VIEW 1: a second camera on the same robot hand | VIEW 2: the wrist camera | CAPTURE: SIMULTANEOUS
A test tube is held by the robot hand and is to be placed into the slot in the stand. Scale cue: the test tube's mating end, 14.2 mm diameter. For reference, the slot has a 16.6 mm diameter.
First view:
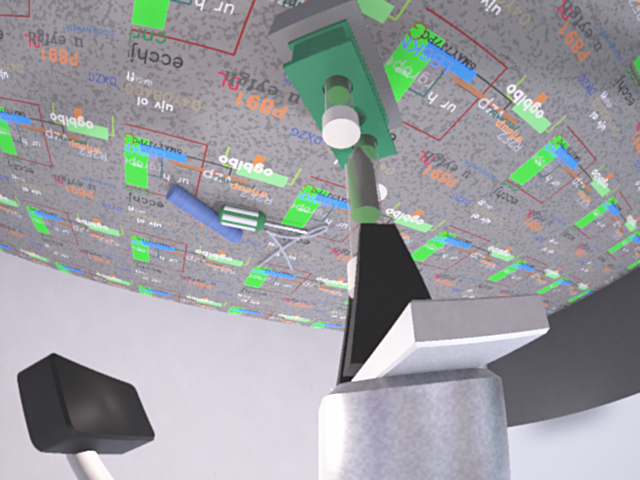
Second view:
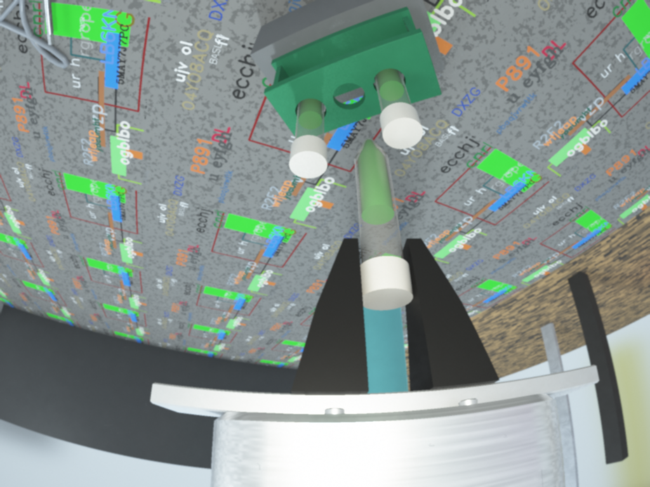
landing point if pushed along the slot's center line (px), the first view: [353, 108]
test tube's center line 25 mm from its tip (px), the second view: [374, 181]
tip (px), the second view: [368, 140]
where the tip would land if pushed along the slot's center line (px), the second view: [362, 96]
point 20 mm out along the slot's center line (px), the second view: [351, 119]
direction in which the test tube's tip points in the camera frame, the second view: [0.00, -0.84, 0.55]
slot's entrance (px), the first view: [352, 117]
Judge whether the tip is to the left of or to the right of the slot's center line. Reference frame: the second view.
right
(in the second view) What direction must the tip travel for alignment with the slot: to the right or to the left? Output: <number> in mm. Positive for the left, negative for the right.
6.8
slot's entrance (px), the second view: [349, 96]
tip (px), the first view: [358, 148]
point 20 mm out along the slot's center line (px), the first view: [354, 138]
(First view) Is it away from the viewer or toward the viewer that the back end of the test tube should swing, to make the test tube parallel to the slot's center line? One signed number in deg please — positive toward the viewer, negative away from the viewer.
0
